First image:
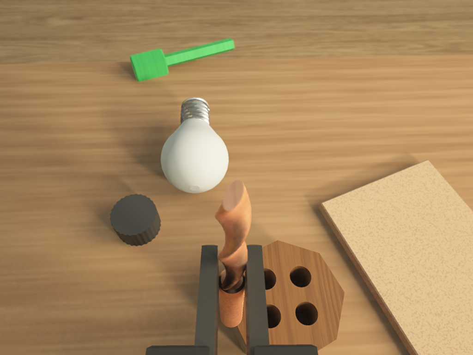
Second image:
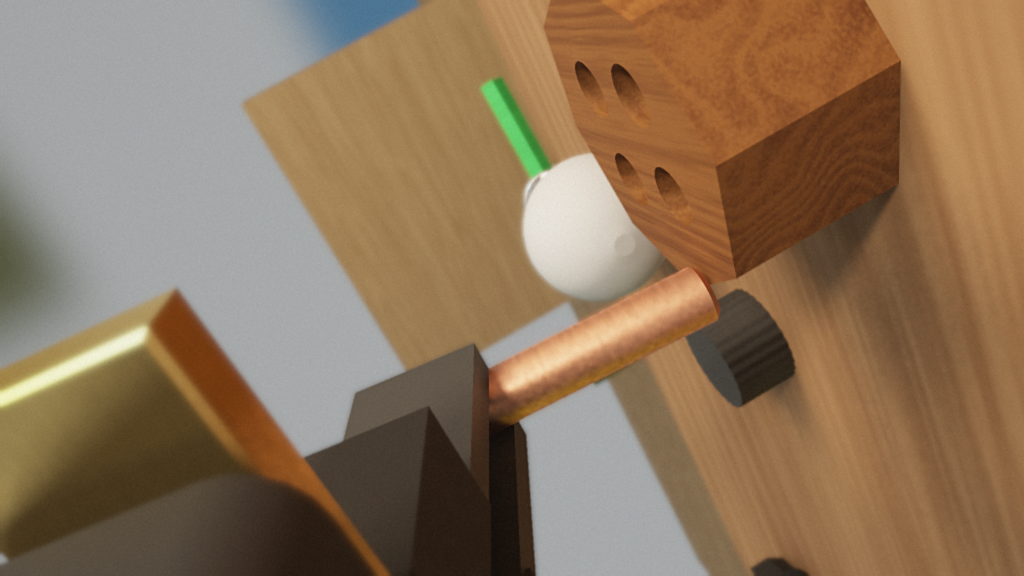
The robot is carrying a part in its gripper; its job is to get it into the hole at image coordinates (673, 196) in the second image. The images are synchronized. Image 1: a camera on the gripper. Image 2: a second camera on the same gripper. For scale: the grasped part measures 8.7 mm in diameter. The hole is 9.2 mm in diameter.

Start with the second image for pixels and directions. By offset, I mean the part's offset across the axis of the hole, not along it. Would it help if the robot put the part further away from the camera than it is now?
No

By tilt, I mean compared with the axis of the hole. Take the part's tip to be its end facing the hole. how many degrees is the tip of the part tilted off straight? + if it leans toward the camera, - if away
+5°

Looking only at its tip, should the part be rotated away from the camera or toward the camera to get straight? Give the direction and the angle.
Away from the camera, 5°

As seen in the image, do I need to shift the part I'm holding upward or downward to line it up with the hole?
upward

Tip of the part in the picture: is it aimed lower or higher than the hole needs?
lower

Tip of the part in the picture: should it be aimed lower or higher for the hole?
higher
